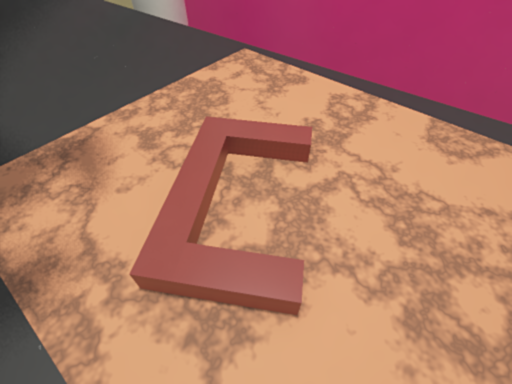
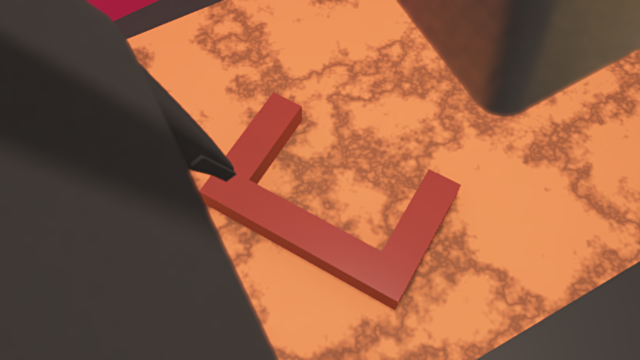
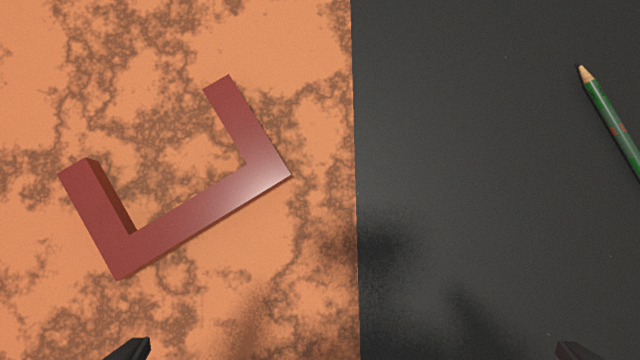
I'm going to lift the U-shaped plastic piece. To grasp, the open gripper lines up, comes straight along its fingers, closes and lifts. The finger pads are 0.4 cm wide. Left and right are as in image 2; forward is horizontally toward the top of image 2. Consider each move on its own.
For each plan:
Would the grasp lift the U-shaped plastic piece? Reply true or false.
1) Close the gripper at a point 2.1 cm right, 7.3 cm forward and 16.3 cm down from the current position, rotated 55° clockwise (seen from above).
true
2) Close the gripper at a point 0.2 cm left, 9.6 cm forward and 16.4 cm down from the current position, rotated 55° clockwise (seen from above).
true
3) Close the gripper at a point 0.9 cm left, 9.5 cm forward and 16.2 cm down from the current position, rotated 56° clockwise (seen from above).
true
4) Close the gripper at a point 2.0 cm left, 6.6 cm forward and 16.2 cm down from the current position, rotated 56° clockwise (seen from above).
true
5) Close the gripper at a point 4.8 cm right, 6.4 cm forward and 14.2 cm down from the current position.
false
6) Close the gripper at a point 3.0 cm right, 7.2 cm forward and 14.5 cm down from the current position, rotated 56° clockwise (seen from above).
false
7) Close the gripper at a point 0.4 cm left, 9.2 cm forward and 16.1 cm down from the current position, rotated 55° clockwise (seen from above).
true
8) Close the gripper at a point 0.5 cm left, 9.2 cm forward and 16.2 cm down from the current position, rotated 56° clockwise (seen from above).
true
